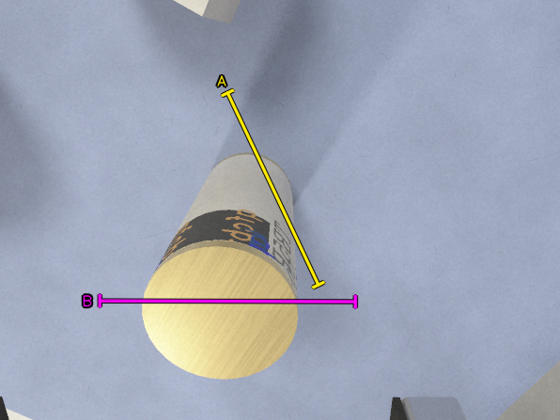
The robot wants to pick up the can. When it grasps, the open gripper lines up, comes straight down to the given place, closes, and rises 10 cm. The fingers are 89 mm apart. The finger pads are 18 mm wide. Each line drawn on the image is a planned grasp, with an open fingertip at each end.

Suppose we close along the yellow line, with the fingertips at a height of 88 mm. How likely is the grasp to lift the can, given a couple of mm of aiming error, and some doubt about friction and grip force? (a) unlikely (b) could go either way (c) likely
a
